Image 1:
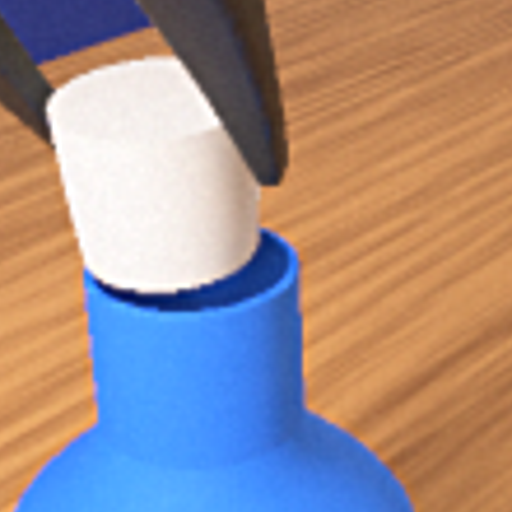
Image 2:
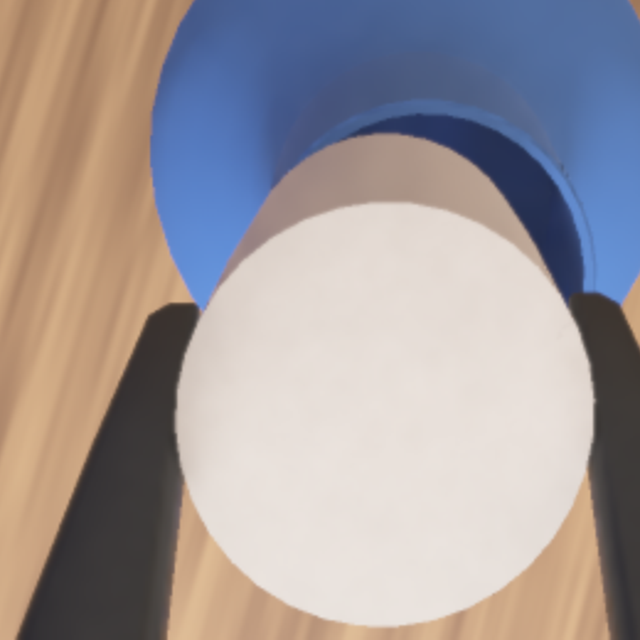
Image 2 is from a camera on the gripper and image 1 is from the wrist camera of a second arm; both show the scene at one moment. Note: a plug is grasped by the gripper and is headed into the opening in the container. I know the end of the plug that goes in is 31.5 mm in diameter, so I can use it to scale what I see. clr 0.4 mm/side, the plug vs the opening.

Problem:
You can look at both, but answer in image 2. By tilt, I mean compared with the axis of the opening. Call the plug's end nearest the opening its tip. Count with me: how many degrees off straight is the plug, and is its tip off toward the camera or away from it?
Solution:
3 degrees, toward the camera.
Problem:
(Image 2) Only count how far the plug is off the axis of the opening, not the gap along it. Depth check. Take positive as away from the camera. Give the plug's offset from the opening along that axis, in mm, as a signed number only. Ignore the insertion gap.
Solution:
-0.9
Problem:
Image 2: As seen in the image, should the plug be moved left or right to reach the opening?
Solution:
Right
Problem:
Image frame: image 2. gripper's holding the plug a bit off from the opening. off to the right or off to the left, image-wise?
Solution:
to the left
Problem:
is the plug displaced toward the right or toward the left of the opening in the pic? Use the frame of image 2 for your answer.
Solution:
toward the left
